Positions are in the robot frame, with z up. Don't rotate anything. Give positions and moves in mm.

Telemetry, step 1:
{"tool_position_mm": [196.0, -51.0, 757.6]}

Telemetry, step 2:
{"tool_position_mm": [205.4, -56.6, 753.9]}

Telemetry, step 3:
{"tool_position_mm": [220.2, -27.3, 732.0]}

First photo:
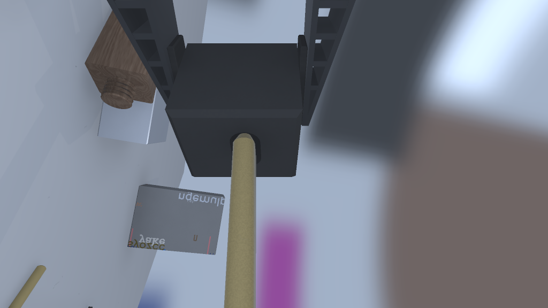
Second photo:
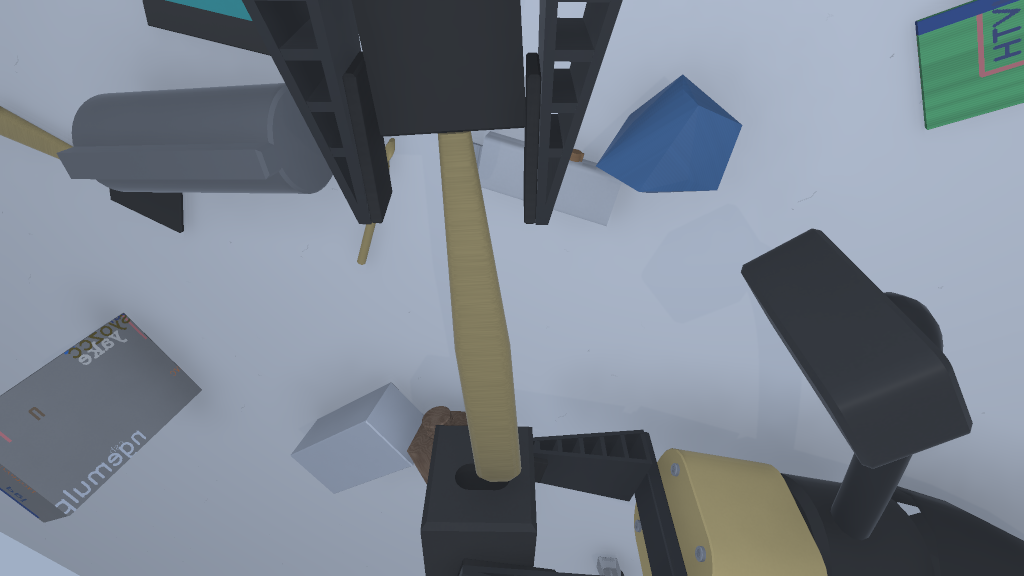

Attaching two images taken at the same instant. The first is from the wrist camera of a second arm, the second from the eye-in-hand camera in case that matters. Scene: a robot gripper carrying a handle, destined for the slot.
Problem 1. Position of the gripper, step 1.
[196.0, -51.0, 757.6]
